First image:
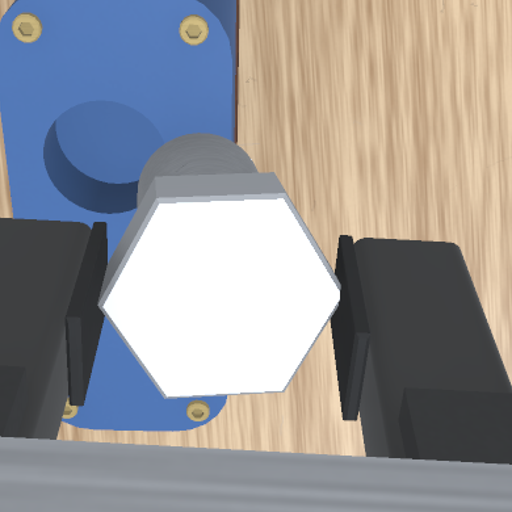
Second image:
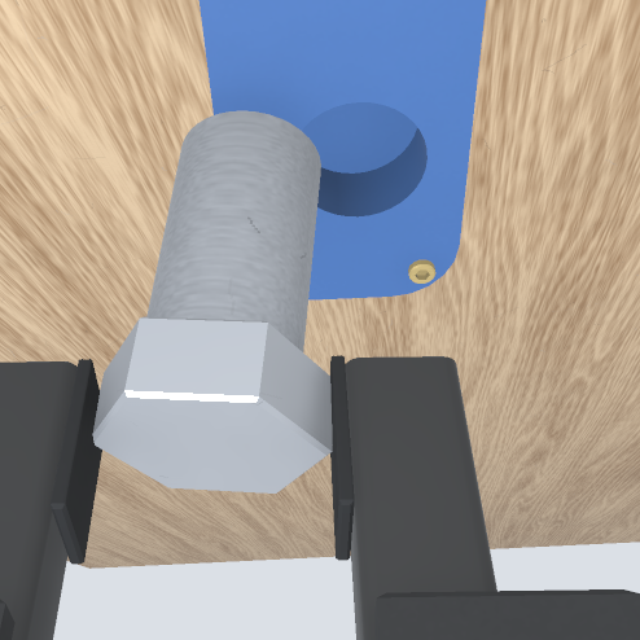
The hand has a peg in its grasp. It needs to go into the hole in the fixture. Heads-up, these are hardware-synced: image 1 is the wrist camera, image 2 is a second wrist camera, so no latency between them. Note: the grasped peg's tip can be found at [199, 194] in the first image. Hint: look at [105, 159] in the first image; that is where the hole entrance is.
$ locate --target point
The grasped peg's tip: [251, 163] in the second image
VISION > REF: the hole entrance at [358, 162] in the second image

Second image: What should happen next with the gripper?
Swing the peg's rear end 6° to the right and 11° toward the viewer, pivoting on its leading end. Move the peg 0.0147 m to the right and 0.0036 m away from the viewer. Then push it straight in.
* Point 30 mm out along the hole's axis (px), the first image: [73, 260]
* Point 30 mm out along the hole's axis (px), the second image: [374, 313]
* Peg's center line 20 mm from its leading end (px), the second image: [232, 284]
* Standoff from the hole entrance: 0.0041 m
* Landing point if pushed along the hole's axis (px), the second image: [251, 145]
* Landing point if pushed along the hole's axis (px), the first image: [201, 181]
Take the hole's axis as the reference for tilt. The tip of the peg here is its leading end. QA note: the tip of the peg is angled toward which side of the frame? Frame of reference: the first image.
Left
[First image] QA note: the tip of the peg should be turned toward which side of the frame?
Right
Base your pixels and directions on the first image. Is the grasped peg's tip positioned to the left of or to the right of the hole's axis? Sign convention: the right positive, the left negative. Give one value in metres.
0.0151
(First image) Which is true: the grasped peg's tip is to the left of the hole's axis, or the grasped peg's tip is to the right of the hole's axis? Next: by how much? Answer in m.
Right, 0.0151 m
